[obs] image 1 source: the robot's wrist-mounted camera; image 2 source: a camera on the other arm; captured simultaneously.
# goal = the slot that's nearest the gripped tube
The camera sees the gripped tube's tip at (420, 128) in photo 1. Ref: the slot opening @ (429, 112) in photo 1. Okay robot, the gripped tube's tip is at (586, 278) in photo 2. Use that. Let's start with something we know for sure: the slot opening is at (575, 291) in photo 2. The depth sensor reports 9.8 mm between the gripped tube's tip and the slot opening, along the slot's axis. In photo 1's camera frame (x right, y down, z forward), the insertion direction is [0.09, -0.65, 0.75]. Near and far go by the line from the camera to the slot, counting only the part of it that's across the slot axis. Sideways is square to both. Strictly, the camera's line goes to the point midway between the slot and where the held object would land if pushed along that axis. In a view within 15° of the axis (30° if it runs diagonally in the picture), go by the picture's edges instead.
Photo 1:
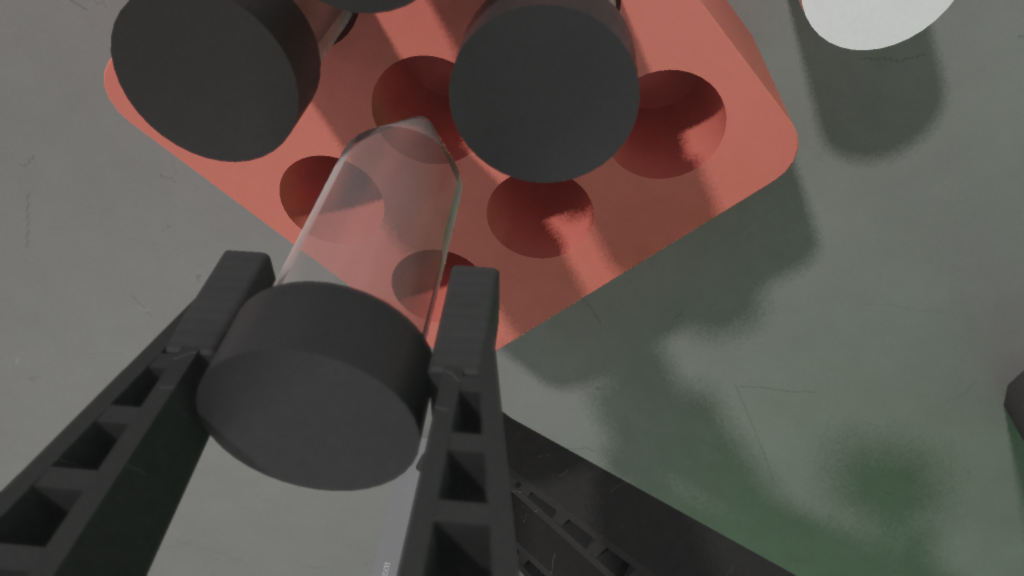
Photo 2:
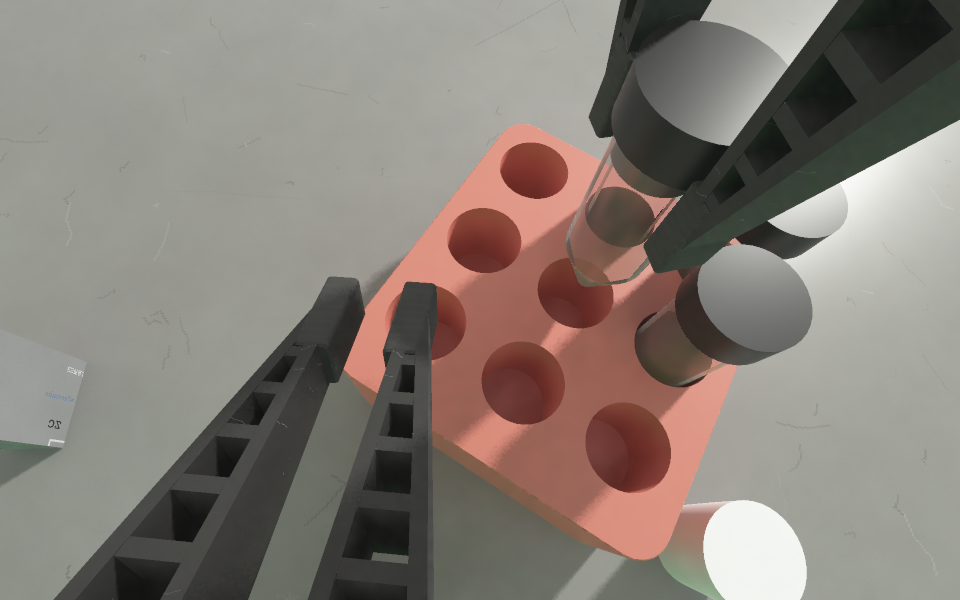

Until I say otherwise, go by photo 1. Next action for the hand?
It's lined up and straight, so slide it straight in.
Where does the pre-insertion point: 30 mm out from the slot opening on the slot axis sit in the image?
(404, 182)
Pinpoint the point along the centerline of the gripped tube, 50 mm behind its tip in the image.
(366, 271)
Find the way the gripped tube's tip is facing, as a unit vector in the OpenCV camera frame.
[0.09, -0.65, 0.75]
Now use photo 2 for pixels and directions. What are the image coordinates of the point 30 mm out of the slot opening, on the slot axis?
(602, 251)
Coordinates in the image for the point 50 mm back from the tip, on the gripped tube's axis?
(644, 190)
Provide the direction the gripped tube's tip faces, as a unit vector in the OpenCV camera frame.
[-0.07, 0.38, 0.92]
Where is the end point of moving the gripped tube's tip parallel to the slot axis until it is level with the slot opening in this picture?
(578, 290)
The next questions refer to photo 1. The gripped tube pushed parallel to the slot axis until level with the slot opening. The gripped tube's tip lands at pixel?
(427, 108)
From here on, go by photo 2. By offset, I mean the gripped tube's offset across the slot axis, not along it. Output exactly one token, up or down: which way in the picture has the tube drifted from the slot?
up
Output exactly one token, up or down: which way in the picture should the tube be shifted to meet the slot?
down
